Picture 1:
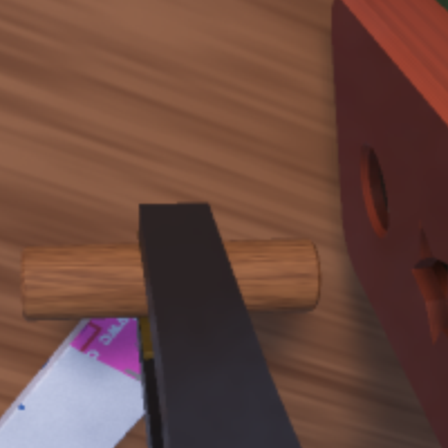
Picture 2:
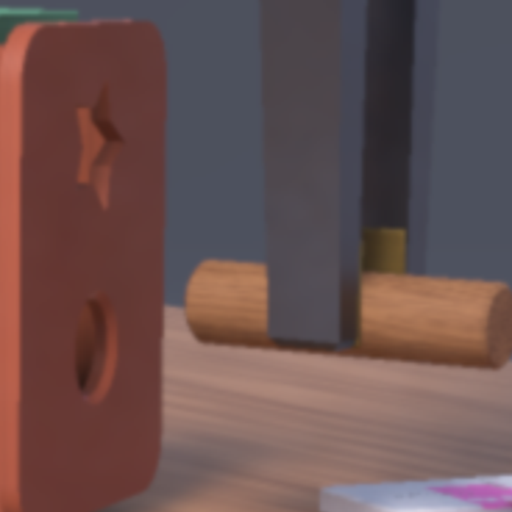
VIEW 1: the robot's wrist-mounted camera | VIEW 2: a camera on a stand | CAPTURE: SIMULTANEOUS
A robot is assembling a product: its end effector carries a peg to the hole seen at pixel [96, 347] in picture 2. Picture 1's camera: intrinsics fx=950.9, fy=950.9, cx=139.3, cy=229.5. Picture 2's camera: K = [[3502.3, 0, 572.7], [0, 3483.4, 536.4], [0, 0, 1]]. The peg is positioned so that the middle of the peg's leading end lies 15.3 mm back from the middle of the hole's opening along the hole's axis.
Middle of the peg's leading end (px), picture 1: [312, 274]
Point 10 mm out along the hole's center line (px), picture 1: [325, 199]
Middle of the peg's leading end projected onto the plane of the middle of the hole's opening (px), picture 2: [122, 297]
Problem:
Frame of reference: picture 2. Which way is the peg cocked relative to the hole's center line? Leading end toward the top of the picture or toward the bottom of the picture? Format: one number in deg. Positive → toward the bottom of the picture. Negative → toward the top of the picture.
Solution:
-1
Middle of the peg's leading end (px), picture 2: [204, 301]
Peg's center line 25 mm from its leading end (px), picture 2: [328, 312]
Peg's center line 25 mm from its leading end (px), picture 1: [190, 278]
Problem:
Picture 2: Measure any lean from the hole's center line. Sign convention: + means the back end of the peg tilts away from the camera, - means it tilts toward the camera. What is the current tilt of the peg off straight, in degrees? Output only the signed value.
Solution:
-10
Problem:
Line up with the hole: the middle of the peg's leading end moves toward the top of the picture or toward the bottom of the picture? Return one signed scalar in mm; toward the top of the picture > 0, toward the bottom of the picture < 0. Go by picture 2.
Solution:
-9.3
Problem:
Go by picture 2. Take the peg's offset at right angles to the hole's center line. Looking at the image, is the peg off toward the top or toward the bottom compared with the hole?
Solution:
It's off toward the top of the image.
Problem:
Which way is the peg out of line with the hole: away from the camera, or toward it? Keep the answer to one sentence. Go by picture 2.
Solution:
It is out of line away from the camera.
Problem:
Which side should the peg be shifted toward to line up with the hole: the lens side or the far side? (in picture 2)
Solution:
the lens side
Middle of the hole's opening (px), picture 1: [373, 190]
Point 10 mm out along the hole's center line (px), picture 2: [150, 351]
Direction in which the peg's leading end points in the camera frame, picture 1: [1.00, -0.03, 0.07]
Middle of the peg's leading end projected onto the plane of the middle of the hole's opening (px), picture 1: [386, 261]
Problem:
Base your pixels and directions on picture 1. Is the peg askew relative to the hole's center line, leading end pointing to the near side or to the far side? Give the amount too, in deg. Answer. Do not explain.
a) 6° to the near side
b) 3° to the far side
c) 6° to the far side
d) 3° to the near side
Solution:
c
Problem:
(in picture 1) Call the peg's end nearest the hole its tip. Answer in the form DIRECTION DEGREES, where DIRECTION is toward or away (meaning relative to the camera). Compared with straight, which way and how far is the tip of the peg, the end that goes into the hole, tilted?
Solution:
away 6
